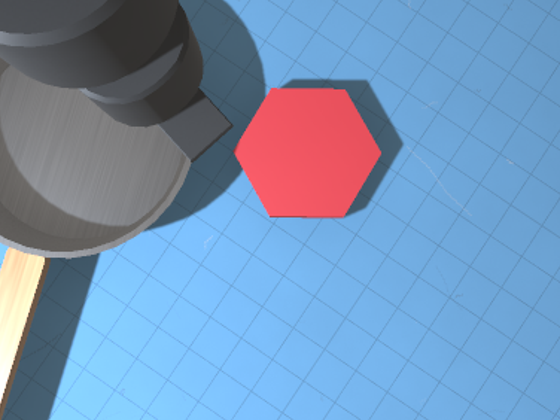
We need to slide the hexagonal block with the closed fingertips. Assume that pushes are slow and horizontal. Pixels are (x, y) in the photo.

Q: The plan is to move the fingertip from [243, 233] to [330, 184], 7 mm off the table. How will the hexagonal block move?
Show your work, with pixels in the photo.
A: In the photo, it goes mostly right.
The center of mass is at [307, 153].
The push's line passes below the center of mass.
Pushing right, below the center of mass, turns it counterclockwise.
Answer: It slides, and turns counterclockwise by about 35° (seen from above).
